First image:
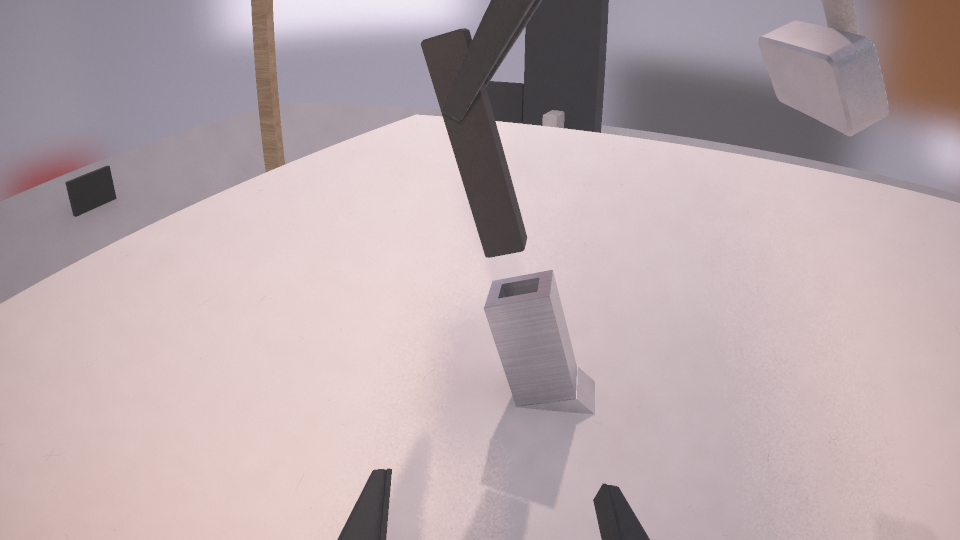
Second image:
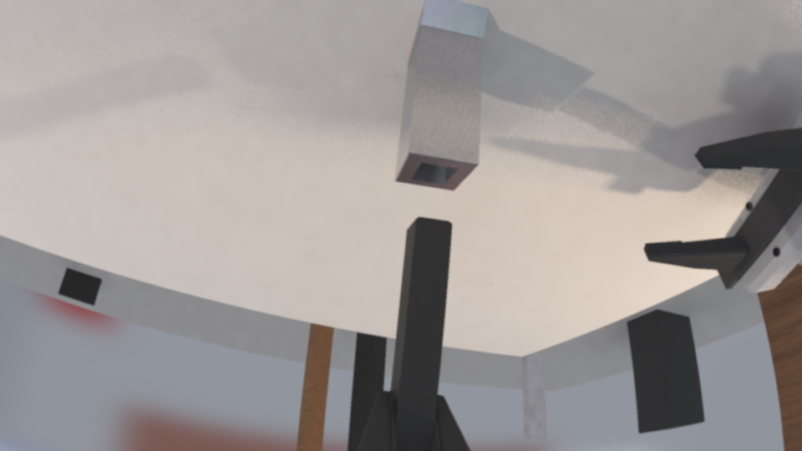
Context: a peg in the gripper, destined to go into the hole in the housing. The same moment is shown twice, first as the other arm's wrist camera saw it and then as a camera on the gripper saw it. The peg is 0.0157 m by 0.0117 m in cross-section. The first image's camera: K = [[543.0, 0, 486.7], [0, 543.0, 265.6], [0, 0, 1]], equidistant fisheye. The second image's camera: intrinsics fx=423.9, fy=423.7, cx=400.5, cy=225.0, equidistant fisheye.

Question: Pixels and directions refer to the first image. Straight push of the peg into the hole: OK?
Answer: Yes. It's lined up and straight, so slide it straight in.
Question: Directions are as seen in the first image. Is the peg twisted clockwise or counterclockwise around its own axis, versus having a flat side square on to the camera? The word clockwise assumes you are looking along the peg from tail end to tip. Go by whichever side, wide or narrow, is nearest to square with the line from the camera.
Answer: clockwise
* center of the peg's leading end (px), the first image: (507, 249)
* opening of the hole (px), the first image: (519, 287)
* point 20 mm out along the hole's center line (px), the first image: (506, 243)
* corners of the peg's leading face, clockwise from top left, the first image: (492, 247), (525, 241), (522, 251), (489, 257)
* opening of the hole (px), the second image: (433, 174)
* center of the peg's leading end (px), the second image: (428, 223)
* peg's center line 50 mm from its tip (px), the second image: (414, 378)
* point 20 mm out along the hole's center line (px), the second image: (428, 231)
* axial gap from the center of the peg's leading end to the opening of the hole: 17.4 mm
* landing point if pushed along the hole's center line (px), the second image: (433, 174)
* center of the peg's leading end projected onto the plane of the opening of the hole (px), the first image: (518, 287)
